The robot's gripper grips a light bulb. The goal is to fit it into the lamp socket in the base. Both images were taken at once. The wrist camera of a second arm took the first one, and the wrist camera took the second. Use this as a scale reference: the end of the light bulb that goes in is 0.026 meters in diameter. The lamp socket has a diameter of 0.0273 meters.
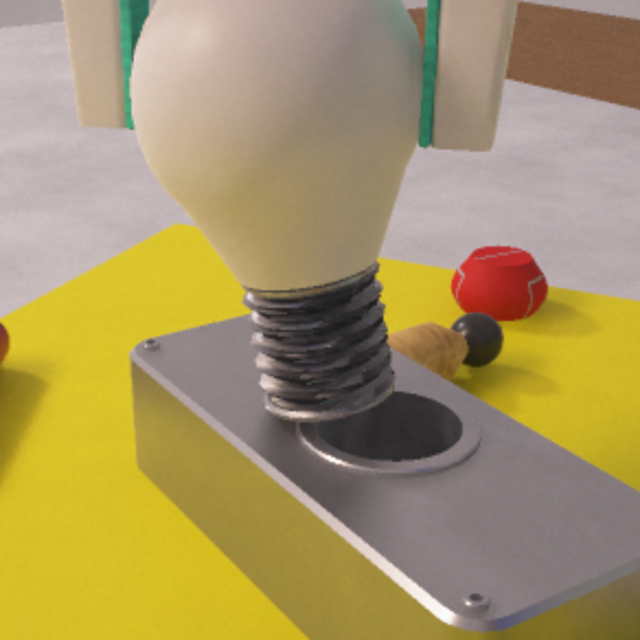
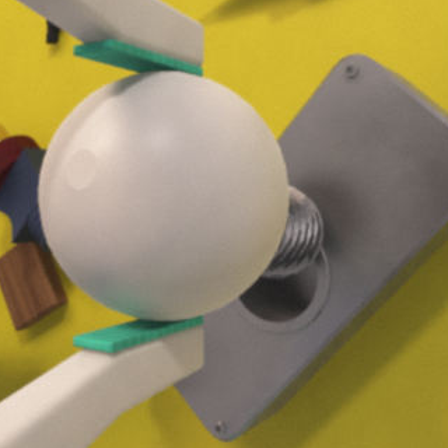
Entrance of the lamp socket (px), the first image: (388, 423)
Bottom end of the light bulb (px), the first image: (329, 395)
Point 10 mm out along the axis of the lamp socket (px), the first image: (390, 375)
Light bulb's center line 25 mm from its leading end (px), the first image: (308, 270)
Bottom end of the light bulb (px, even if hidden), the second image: (282, 233)
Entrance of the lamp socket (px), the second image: (272, 274)
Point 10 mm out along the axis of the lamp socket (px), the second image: (256, 278)
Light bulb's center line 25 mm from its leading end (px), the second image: (239, 219)
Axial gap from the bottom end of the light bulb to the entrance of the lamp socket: 2.3 mm
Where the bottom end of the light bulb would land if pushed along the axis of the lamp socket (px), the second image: (285, 232)
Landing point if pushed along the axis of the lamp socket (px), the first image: (329, 405)

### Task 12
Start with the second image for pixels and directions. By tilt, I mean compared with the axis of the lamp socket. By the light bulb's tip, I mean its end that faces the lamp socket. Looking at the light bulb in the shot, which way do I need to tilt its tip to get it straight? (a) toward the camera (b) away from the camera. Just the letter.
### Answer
a

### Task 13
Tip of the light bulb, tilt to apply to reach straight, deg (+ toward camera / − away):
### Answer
3°

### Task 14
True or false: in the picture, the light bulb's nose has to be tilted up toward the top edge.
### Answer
True

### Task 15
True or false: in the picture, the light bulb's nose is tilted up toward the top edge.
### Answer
False

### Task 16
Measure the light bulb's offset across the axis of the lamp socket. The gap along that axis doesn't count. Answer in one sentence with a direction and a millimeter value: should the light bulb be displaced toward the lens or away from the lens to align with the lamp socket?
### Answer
It should be displaced 6.4 mm away from the lens.

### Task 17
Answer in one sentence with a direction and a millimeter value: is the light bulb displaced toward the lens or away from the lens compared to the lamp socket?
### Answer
It is displaced 6.4 mm toward the lens.
